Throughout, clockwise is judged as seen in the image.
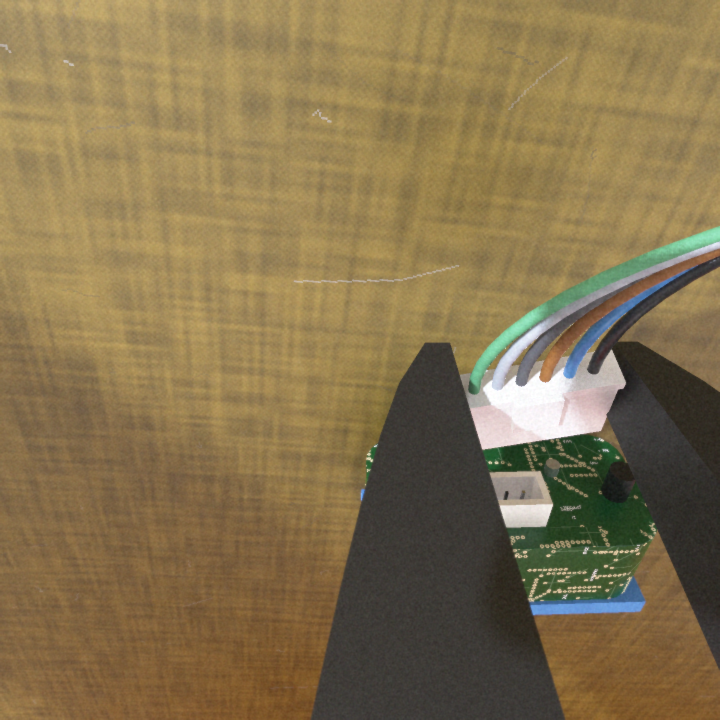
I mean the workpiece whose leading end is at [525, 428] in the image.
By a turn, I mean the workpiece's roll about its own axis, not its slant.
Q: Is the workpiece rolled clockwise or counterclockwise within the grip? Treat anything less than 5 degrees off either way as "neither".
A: neither
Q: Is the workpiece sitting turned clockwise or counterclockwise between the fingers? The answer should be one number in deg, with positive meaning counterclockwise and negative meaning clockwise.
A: 4
